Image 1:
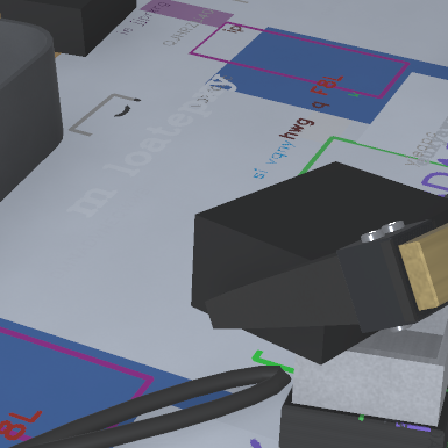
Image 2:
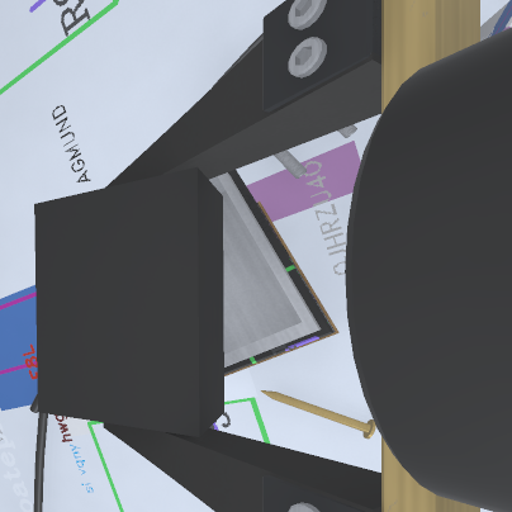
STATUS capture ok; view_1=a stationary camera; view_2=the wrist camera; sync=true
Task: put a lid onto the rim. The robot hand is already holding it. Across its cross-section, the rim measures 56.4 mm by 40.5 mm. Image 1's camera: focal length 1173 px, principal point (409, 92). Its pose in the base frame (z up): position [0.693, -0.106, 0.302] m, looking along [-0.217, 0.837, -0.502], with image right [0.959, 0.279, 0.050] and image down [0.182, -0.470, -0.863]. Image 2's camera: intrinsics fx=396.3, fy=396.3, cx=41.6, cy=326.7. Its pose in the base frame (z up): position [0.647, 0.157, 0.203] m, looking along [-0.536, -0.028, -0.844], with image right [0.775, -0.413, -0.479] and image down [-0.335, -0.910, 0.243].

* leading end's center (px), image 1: (325, 297)
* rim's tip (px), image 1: (387, 310)
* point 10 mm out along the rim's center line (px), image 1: (390, 279)
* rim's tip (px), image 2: (197, 275)
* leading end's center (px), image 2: (145, 307)
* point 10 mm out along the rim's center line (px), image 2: (187, 271)
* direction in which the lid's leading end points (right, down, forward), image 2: [0.58, -0.03, 0.81]
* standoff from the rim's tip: 0.0021 m
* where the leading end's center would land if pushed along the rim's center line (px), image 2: (148, 307)
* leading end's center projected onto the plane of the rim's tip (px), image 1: (325, 304)
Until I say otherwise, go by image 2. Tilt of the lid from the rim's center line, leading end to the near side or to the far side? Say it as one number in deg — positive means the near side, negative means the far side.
-1
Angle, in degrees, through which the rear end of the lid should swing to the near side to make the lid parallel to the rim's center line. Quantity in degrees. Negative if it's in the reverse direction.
-1
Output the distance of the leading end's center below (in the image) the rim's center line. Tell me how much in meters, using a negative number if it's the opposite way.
0.0132
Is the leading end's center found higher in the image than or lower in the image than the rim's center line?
lower
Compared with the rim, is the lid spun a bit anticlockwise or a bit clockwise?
clockwise
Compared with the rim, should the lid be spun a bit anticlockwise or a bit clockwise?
anticlockwise
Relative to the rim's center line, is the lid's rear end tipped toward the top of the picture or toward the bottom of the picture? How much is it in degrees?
down, 1°
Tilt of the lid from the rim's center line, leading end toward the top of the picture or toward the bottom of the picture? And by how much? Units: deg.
up, 1°
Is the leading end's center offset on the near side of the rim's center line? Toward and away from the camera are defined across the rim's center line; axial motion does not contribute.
no
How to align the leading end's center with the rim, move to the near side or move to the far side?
near side
